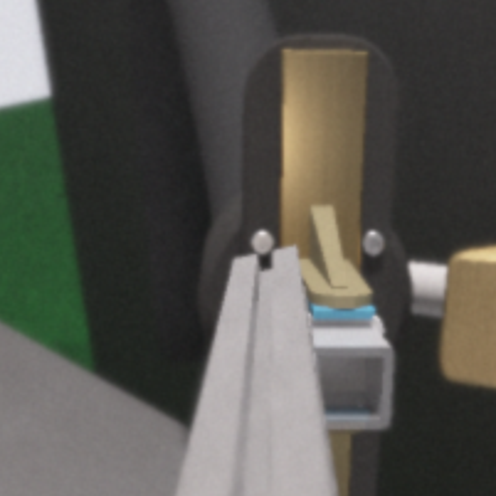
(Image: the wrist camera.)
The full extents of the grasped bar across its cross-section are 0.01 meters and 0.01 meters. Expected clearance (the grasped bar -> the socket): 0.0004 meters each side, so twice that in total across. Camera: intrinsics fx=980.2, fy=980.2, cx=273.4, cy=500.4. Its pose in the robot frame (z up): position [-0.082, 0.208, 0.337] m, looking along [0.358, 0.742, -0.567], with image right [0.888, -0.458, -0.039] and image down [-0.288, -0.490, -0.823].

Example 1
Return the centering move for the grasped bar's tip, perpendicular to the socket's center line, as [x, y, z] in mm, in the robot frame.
[9.5, -9.1, -17.7]
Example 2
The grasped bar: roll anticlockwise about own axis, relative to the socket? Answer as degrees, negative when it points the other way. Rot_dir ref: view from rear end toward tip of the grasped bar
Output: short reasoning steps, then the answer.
Across its tip, its midline runs from (241, 289) to (302, 277)
Matched to the socket, that would run from (240, 283) to (302, 284)
So it's rolled about 13° anticlockwise
So: 13
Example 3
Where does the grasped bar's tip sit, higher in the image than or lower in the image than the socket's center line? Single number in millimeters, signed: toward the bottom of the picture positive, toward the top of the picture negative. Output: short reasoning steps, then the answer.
Tip at (271, 283), socket at (350, 388)
Gap along the axis ≈ 1.2 mm
Pushed straight in, it lands at (271, 282)
Its miss has a component of 106.8 px toward the top of the picture
Scale that way ≈ 6.06 px/mm
Offset = 106.8 / 6.06 = 17.6 mm
So: -17.6
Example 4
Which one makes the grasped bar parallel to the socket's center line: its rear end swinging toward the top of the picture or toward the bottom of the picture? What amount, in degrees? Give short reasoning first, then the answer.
Tip at (271, 283)
50 mm back along its center line: (270, 362)
If it were straight, that would be at (293, 344)
The difference has a component of 18.1 px toward the bottom of the picture
At about 8.81 px/mm, that's 18.1 / 8.81 = 2.1 mm
Its rear end leans asin(2.1 / 50) = 2° that way, so its tip points toward the top of the picture
So: 2 degrees up
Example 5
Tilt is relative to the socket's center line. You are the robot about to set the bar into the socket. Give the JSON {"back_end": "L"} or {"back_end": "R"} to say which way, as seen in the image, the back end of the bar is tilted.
{"back_end": "L"}
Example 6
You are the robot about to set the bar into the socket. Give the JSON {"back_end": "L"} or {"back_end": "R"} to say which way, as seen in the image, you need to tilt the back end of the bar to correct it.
{"back_end": "R"}
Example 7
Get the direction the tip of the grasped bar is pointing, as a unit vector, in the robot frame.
[0.44, 0.87, -0.21]
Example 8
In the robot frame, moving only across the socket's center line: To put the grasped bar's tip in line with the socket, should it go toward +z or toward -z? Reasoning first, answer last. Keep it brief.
Move to the right ≈ 13.3 mm, along [0.91, -0.41, -0.05]
Move toward the bottom of the picture ≈ 17.6 mm, along [-0.15, -0.20, -0.97]
z: 13.3 × -0.05 + 17.6 × -0.97 = -17.7 mm
So: -z
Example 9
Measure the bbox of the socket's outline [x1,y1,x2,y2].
[317, 356, 383, 419]
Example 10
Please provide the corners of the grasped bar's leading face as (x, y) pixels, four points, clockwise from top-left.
(234, 258), (296, 245), (308, 307), (247, 320)
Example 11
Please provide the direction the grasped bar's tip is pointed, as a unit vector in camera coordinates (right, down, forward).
[0.00, -0.38, 0.92]
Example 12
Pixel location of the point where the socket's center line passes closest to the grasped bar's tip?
(351, 390)
